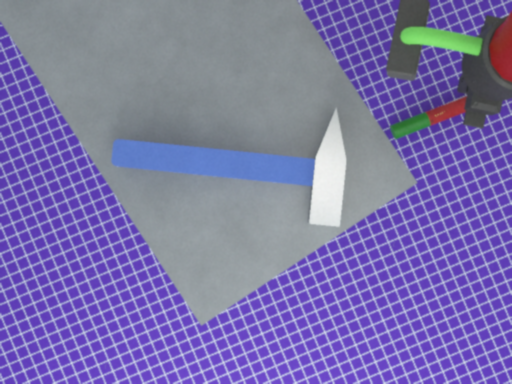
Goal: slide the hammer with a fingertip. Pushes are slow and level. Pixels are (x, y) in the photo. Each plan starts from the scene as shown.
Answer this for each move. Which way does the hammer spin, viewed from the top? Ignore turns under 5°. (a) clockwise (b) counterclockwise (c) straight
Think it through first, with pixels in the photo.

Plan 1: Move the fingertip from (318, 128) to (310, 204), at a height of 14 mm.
Center of mass: (316, 176)
Looking along the push, its line passes 3 mm right of the center of mass.
The fingertip meets that side 74° from head-on, so it slides along it, and the force ends up right of the center of mass.
That turns it counterclockwise.
Answer: b

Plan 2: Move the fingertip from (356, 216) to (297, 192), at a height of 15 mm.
Center of mass: (316, 176)
Looking along the push, its line passes 23 mm left of the center of mass.
Pushing on the left turns it clockwise.
Answer: a
